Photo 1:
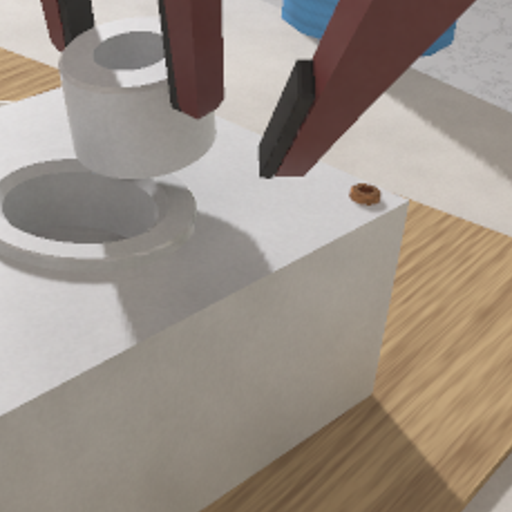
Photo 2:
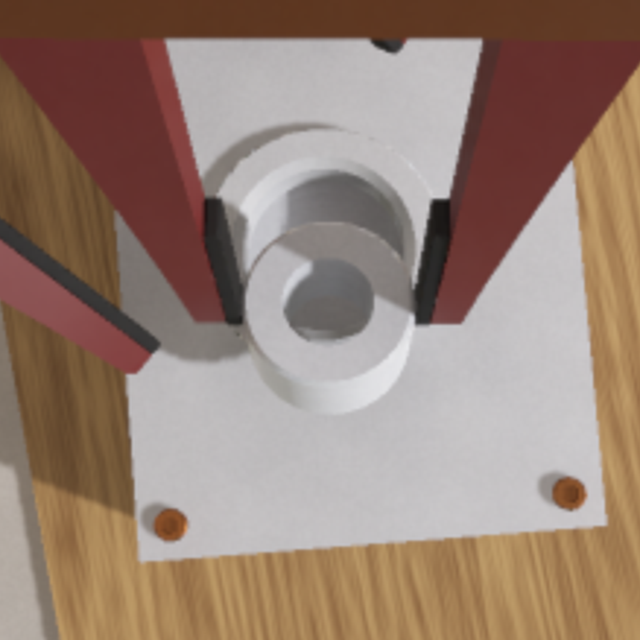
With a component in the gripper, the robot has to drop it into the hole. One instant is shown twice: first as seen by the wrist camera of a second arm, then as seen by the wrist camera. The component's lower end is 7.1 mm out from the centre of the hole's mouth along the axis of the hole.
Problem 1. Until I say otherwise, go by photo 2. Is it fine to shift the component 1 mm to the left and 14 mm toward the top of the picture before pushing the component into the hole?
Not yet. Swing the component's top 13.3 deg toward the bottom of the picture, pivoting on its lower end. Then make that move, and push it straight in.
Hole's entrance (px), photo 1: (80, 198)
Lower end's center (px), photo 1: (144, 137)
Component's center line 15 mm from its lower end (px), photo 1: (133, 60)
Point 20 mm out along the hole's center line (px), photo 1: (85, 87)
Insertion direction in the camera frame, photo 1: [-0.04, 0.89, 0.46]
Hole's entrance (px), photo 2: (323, 248)
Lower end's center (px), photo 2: (329, 335)
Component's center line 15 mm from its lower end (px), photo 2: (328, 305)
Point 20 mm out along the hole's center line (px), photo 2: (319, 230)
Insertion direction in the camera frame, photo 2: [0.02, 0.06, 1.00]
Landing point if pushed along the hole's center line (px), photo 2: (330, 338)
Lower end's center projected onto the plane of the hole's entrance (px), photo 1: (141, 174)
